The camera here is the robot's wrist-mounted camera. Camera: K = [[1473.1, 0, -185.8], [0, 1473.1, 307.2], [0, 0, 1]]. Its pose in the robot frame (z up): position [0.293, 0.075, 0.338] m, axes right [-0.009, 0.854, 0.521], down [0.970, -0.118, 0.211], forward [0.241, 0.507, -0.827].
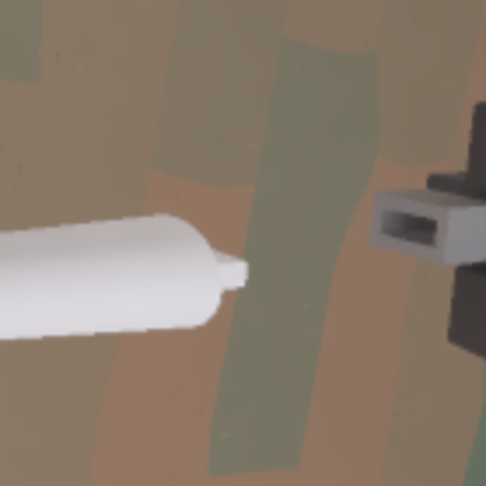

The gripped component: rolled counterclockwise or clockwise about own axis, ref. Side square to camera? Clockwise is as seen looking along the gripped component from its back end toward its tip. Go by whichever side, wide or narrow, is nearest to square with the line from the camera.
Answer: Clockwise
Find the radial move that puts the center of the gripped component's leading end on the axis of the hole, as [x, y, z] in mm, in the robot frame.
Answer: [-2.9, -0.1, 0.3]
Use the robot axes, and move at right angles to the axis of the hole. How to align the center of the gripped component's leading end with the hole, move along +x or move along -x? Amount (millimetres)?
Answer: 2.9 mm -x
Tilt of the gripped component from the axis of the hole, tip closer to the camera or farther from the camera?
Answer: Closer
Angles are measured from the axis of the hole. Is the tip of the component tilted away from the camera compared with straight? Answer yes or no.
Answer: no
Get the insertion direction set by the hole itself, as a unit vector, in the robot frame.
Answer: [0.00, 0.98, 0.19]
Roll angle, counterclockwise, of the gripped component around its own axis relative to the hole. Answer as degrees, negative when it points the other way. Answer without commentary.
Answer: -1
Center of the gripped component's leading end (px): (224, 265)
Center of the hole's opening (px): (407, 227)
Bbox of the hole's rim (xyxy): [379, 207, 437, 247]
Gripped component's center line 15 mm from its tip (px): (104, 276)
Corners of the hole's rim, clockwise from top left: (382, 207), (437, 220), (434, 247), (379, 233)
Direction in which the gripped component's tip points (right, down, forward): [0.95, -0.09, 0.31]
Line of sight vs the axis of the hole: 48 degrees
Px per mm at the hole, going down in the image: 8.6
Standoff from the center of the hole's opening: 24.8 mm
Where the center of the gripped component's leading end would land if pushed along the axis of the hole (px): (403, 251)
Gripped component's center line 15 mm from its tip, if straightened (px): (107, 275)
